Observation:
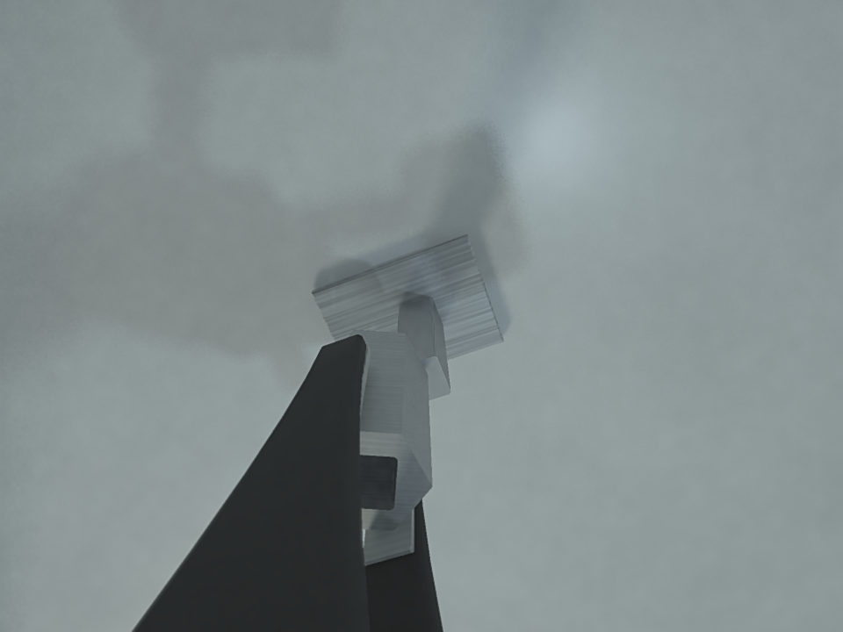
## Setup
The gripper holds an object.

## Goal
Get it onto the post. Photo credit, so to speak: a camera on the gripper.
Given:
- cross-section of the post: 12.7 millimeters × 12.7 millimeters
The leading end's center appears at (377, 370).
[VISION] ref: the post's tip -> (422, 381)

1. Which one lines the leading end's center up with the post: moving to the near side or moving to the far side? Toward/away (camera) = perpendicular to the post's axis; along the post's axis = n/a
Far side
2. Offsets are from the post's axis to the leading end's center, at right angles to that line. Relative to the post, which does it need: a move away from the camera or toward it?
away
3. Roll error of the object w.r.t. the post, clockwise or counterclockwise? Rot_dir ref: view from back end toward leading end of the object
Clockwise
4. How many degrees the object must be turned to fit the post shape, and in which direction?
25° counterclockwise
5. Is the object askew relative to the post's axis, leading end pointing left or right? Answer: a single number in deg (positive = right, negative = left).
0
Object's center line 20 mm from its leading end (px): (372, 410)
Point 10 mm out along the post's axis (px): (423, 400)
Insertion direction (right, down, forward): [0.00, -0.40, 0.92]
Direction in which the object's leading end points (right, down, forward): [0.00, -0.40, 0.92]
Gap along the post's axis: 1.6 mm
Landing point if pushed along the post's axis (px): (377, 367)
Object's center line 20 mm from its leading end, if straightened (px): (372, 410)
